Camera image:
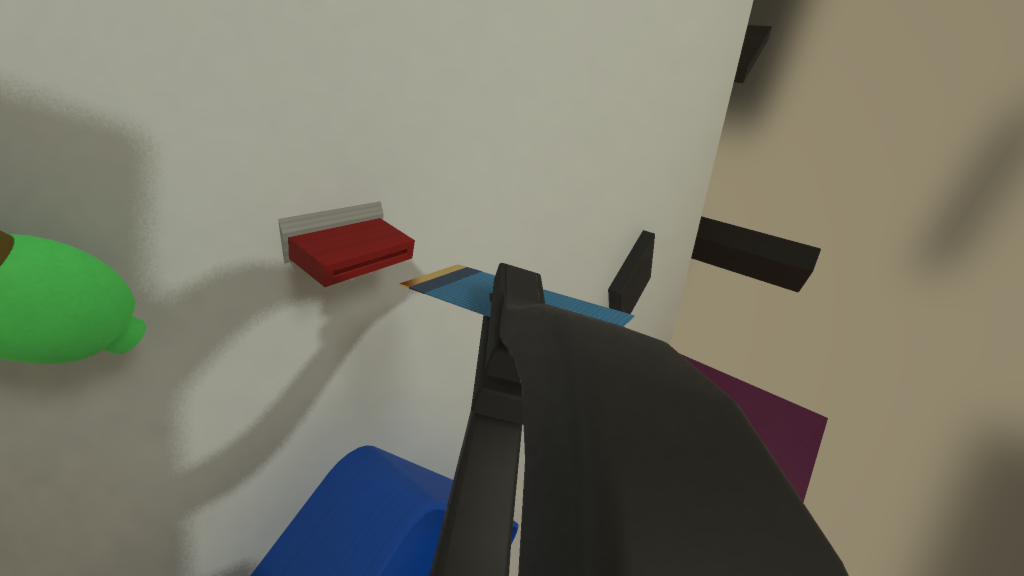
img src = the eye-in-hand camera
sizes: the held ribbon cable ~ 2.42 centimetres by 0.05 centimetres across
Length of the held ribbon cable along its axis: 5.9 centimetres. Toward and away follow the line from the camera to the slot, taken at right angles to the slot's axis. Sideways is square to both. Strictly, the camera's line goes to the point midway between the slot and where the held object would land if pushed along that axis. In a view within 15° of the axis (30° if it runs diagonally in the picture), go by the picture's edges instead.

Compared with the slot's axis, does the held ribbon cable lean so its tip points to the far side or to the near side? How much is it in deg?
far side, 11 degrees

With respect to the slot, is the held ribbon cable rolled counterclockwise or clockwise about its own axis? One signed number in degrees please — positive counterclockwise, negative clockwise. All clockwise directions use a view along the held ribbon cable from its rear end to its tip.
-2

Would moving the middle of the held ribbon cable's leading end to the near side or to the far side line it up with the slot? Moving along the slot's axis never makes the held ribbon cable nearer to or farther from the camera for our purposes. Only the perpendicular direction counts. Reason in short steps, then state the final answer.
Tip at [430, 273], slot at [373, 261]
Gap along the axis ≈ 11.1 mm
Pushed straight in, it lands at [405, 257]
Its miss has a component of 23.1 px to the far side
Scale that way ≈ 2.18 px/mm
Offset = 23.1 / 2.18 = 10.6 mm
Answer: near side

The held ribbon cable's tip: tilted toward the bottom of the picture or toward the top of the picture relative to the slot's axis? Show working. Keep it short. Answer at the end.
Tip at [430, 273]
20 mm back along its center line: [482, 290]
If it were straight, that would be at [480, 307]
The difference has a component of 14.5 px toward the top of the picture
At about 3.57 px/mm, that's 14.5 / 3.57 = 4.1 mm
Its rear end leans asin(4.1 / 20) = 12° that way, so its tip points toward the bottom of the picture
Answer: down

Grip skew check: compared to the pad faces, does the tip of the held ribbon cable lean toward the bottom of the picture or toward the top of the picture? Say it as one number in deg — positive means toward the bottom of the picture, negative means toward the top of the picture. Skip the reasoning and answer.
15

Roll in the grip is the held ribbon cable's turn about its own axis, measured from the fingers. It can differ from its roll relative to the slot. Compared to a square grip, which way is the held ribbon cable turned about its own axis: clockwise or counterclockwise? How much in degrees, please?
counterclockwise, 5 degrees

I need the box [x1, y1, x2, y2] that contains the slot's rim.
[333, 249, 407, 276]

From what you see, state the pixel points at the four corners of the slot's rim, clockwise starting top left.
[333, 271], [407, 249], [407, 253], [333, 276]

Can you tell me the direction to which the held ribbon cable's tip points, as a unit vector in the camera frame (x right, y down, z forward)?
[-0.82, -0.25, 0.52]
